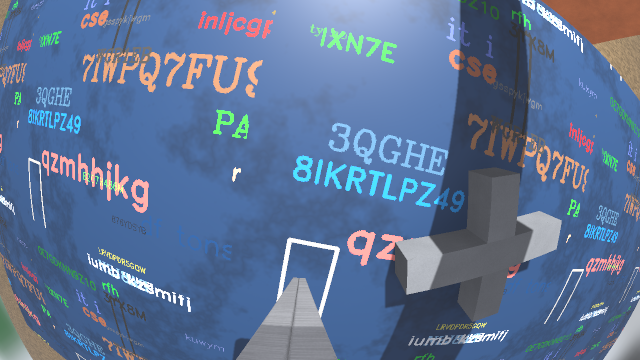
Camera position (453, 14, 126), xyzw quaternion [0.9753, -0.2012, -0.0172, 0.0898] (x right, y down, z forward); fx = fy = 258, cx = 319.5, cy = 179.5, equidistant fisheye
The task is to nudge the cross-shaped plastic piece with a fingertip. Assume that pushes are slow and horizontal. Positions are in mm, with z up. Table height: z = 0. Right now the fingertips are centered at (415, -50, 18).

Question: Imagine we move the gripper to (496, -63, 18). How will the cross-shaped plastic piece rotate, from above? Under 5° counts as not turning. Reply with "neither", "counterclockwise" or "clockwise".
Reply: clockwise
